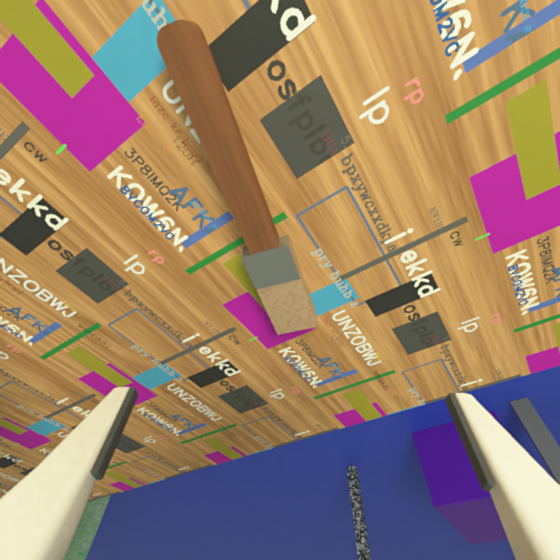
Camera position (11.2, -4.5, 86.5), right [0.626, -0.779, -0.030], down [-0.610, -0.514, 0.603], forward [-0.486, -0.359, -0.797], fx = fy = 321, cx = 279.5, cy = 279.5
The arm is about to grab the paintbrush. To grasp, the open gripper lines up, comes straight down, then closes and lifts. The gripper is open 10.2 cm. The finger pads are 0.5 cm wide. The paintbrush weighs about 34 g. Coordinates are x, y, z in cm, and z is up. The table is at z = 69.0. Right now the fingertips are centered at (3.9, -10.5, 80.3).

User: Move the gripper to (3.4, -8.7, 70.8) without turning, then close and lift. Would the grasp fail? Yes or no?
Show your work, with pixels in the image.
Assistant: Open fingertips: (170, 233) and (353, 234)
Their height above the table: 1.8 cm
Way in: clear.
Between the pads: nothing. They close 0.6 cm short of it.
Answer: Yes
